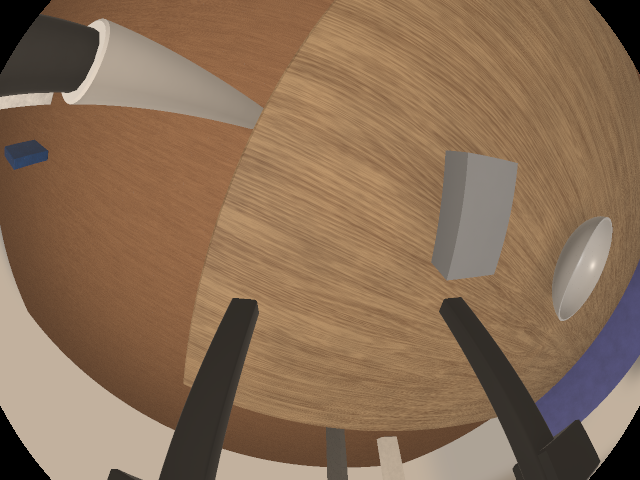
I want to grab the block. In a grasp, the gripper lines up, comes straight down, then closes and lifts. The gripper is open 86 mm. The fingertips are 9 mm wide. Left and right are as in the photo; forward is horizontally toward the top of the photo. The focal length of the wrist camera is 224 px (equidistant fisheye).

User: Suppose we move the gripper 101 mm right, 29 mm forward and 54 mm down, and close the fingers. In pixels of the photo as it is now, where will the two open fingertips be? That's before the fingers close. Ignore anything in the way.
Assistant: (432, 210) and (513, 219)

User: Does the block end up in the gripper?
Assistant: Yes
